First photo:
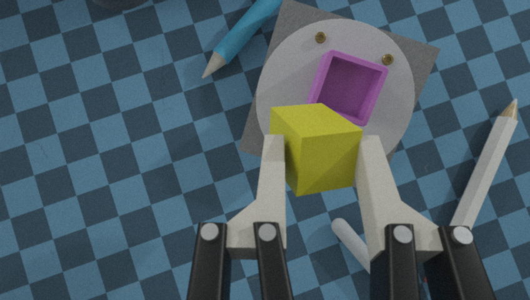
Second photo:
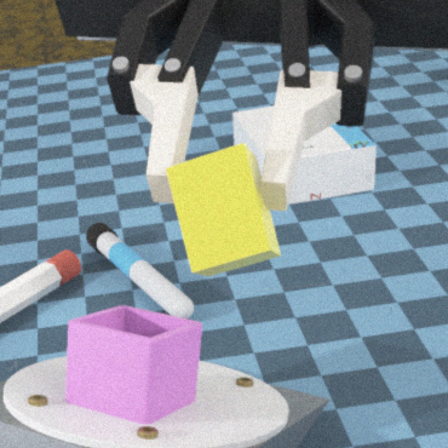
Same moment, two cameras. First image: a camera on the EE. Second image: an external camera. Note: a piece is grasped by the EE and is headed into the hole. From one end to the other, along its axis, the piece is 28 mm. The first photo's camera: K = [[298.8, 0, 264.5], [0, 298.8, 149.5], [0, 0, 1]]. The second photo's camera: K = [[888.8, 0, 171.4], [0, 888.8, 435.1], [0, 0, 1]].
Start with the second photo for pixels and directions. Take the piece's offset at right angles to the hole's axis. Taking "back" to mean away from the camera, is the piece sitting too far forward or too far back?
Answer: too far back
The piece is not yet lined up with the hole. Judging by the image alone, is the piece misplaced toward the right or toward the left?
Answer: Toward the right
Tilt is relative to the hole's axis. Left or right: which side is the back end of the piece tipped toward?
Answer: Left
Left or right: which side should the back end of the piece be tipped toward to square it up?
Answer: Right
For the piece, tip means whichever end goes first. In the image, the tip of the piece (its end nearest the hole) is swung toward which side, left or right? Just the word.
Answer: right
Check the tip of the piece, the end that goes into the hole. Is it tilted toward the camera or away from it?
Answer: Toward the camera
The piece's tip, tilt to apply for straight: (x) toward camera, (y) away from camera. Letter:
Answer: y
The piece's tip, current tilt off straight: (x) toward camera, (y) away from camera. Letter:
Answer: x
